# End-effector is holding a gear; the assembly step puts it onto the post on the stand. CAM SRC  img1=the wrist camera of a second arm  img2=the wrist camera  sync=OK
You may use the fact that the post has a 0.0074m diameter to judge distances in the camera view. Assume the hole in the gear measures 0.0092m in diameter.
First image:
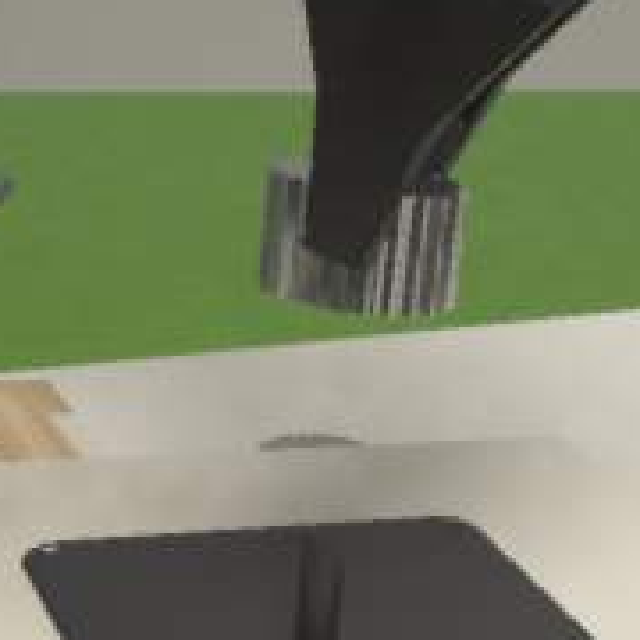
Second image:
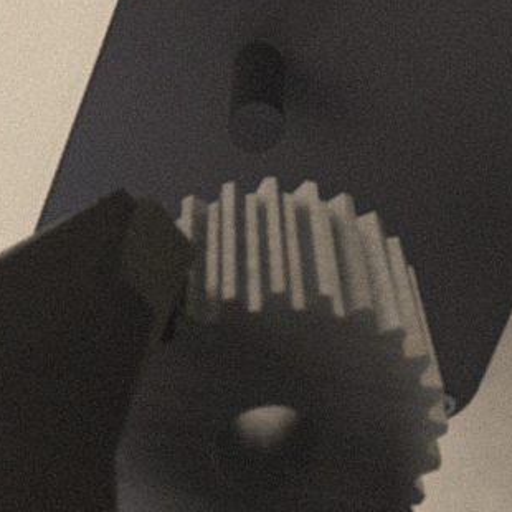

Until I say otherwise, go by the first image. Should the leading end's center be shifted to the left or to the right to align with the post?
left
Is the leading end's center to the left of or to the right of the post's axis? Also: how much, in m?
right, 0.0011 m
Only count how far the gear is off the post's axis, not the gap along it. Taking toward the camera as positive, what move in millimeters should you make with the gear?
2.0 mm
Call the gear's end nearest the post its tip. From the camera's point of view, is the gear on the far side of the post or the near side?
The far side
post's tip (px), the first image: (325, 532)
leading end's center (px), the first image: (355, 292)
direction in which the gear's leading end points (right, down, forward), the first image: [-0.14, 0.94, 0.30]
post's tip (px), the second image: (256, 128)
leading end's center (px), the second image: (260, 318)
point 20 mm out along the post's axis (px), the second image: (255, 198)
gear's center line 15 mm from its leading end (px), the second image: (265, 420)
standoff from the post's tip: 0.0415 m
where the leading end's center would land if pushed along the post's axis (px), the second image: (262, 142)
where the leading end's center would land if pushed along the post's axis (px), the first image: (332, 528)
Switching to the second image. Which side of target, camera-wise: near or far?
Far.
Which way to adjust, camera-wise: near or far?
Near.
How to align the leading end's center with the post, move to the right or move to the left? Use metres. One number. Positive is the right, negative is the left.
-0.0008
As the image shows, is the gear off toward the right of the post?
Yes
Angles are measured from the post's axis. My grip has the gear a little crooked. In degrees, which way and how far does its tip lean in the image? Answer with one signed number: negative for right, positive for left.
1.8°
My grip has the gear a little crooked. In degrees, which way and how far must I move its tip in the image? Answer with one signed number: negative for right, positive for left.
-1.8°
